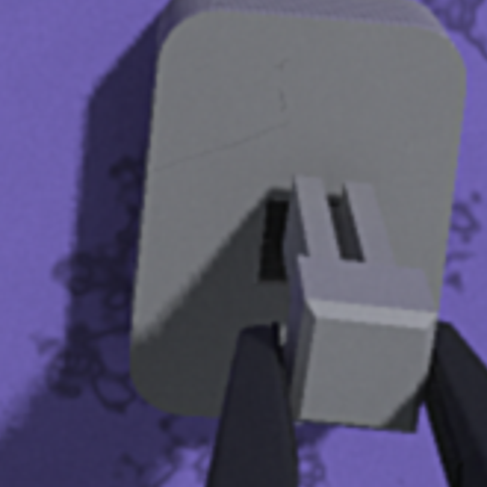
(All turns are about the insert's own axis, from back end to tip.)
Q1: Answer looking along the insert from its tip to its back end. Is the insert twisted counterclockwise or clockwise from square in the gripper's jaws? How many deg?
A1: 8.3° counterclockwise
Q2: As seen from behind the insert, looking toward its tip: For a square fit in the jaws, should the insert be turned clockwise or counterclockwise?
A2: counterclockwise
